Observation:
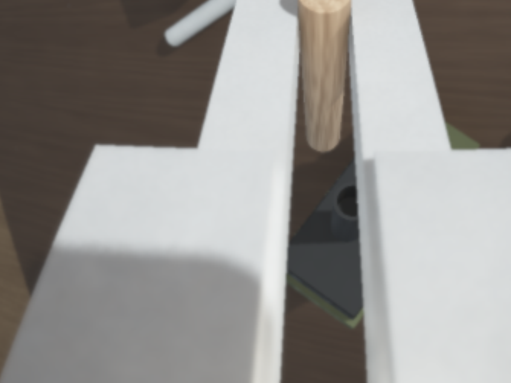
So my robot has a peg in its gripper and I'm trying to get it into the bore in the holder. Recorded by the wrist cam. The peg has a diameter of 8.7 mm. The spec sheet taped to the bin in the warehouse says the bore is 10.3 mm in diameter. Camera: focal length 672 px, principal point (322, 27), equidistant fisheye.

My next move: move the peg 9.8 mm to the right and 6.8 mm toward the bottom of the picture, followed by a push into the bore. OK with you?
Yes. It's already straight, so go ahead.
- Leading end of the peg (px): (323, 135)
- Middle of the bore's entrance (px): (352, 201)
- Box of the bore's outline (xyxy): [337, 185, 368, 216]
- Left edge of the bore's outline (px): (337, 201)
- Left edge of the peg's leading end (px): (306, 135)
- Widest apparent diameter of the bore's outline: 32 px
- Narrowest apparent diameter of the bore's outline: 31 px
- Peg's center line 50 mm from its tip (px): (324, 55)
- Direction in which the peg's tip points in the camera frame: [0.00, 0.45, 0.89]
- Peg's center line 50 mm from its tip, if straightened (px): (324, 55)
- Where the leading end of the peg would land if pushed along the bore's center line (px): (322, 180)
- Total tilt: 0°
